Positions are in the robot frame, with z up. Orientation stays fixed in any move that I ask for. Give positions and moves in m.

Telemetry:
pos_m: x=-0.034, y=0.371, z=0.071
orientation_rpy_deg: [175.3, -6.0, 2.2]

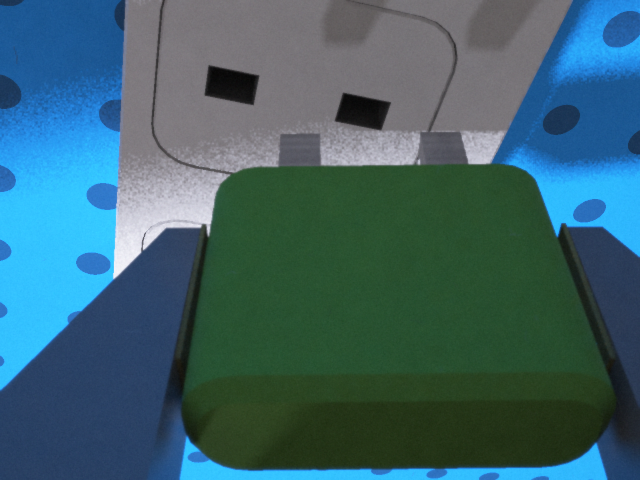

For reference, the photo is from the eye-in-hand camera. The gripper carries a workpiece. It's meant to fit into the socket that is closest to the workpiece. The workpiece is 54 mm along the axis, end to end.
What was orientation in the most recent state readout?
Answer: [175.3, -6.0, 2.2]
